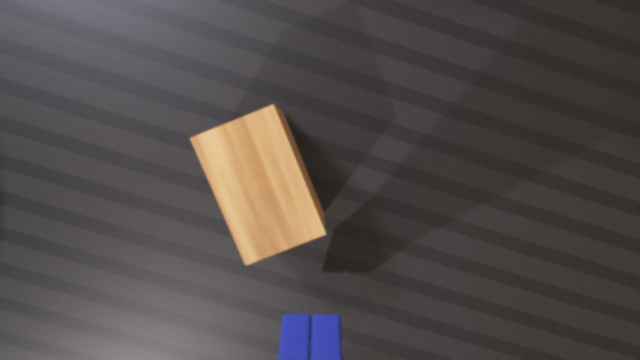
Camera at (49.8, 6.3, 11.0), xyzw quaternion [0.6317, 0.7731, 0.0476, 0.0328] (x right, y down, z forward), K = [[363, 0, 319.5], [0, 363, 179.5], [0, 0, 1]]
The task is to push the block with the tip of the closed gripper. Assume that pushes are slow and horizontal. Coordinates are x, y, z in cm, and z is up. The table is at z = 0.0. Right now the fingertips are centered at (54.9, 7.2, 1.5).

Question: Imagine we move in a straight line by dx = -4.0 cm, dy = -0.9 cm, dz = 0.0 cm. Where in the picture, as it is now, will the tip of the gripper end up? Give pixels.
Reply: (307, 177)

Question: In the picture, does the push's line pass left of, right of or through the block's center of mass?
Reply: Right of it

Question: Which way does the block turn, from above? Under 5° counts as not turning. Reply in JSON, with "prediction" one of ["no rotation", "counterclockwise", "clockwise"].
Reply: {"prediction": "counterclockwise"}
